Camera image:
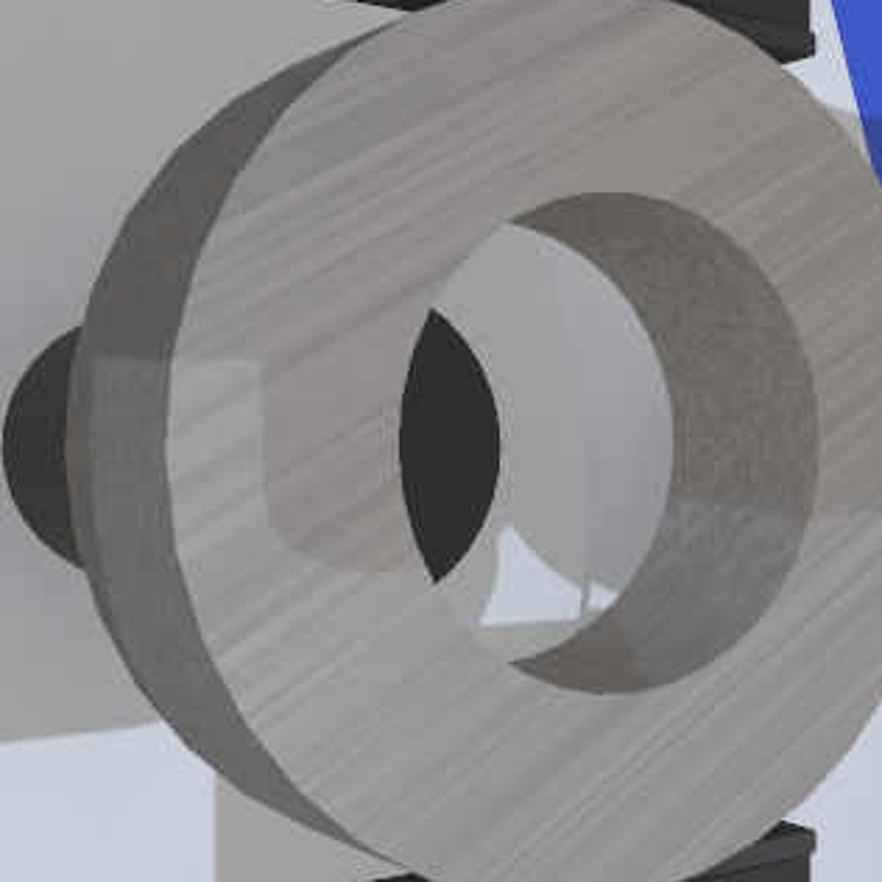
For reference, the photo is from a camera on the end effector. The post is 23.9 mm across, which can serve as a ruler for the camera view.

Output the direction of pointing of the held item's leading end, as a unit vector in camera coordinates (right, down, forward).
[-0.66, 0.00, 0.75]
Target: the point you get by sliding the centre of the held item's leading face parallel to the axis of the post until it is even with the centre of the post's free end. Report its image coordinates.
(375, 442)
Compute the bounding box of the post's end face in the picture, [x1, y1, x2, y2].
[174, 276, 499, 619]
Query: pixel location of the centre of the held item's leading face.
(492, 442)
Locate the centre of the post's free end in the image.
(348, 447)
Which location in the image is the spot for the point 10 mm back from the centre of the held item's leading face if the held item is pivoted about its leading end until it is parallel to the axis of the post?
(579, 442)
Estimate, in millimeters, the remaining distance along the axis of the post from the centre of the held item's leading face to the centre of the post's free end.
16 mm
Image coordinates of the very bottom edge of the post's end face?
(347, 619)
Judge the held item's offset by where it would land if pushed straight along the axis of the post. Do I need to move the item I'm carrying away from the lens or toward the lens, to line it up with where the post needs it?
I need to move it toward the lens.
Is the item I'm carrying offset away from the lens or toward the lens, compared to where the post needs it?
It's offset away from the lens.
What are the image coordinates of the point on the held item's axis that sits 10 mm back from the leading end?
(579, 442)
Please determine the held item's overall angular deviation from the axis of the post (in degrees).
0.0
